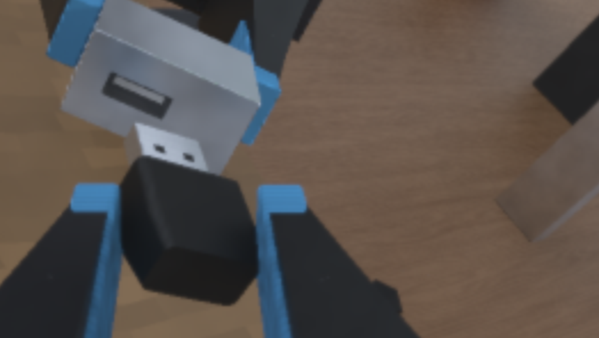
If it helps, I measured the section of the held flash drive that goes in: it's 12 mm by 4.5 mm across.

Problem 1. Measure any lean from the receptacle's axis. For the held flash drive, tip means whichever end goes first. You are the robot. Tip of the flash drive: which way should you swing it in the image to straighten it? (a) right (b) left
a

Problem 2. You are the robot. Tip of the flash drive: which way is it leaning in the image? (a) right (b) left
b

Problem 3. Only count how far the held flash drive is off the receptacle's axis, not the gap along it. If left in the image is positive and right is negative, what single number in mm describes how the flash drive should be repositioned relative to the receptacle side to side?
+5.0 mm

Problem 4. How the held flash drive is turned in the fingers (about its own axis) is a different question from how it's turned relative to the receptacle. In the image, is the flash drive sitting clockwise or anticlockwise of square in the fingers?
clockwise

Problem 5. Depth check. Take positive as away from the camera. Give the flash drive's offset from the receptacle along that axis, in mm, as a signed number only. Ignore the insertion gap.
+1.6

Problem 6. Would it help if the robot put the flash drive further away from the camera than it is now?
No

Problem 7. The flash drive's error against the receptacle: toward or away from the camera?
Away

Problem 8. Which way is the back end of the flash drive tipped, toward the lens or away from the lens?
Away from the lens

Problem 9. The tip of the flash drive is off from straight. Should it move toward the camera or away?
away

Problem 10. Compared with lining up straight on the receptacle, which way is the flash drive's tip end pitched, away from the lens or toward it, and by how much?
Toward the lens, 13°
